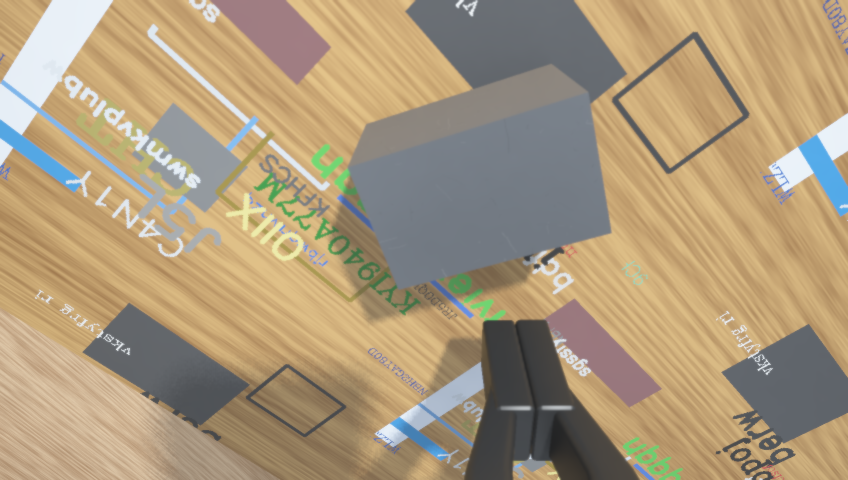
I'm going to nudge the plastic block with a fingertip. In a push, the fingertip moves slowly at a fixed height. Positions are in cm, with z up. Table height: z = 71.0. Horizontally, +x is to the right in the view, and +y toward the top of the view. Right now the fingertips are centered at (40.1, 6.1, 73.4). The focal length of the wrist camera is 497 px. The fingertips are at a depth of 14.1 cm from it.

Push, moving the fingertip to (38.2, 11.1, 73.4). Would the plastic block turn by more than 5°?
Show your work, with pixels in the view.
The push goes from (513, 343) to (452, 175).
In the view, it goes mostly up.
The center of mass is at (477, 173). Projected to the push's height, it's at (479, 183).
The push's line passes left of the center of mass.
Pushing up, left of the center of mass, turns it clockwise.
Answer: Yes.
